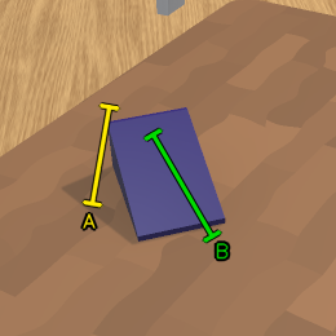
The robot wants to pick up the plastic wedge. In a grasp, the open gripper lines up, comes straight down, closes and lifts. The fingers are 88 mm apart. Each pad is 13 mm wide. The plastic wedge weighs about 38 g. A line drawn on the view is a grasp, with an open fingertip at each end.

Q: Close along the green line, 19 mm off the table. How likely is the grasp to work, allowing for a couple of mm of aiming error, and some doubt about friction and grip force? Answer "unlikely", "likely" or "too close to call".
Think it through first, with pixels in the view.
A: Open fingertips: (153, 134) and (212, 236)
Way in: a finger hits the plastic wedge at (161, 113).
Answer: unlikely
